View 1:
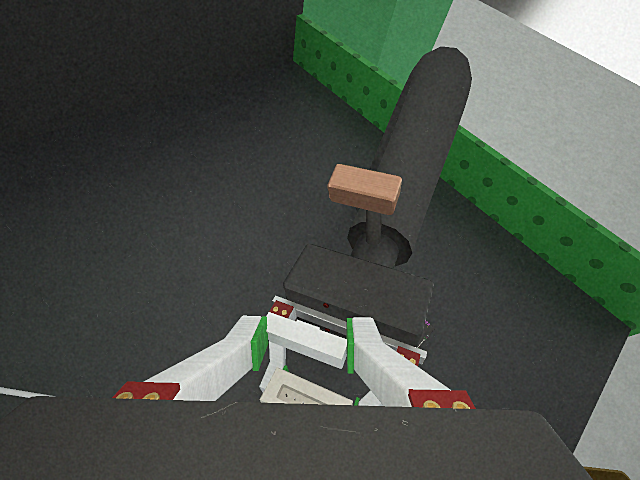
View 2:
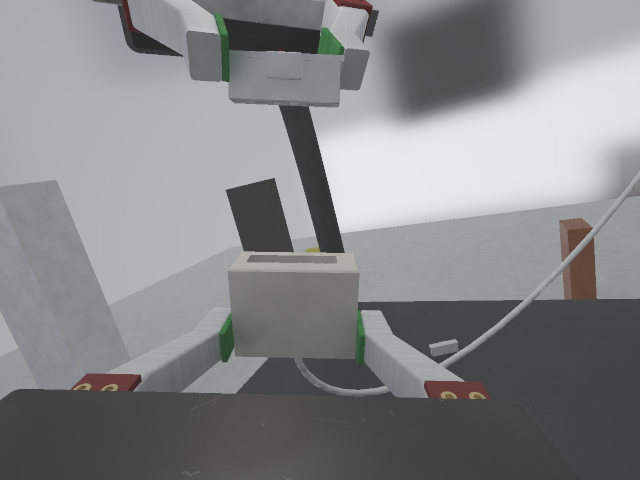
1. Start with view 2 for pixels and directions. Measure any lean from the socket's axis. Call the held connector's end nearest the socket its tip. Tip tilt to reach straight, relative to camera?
5° away from the camera.
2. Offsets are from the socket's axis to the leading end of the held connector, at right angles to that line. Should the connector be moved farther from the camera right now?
Yes
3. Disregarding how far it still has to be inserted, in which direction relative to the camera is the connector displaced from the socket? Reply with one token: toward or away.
toward
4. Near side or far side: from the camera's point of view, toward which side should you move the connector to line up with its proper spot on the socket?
Far side
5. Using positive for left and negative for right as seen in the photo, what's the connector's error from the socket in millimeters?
+1.5 mm
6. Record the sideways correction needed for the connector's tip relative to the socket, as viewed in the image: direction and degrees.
Right, 2°
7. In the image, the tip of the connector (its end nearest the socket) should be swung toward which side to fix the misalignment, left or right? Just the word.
right
